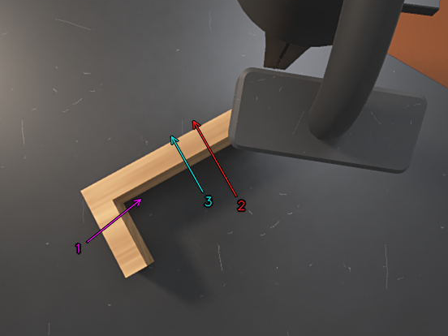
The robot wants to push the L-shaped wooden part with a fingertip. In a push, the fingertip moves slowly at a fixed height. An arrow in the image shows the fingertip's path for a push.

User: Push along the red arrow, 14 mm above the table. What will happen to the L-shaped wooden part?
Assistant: It slides, and turns counterclockwise by about 25° (seen from above).
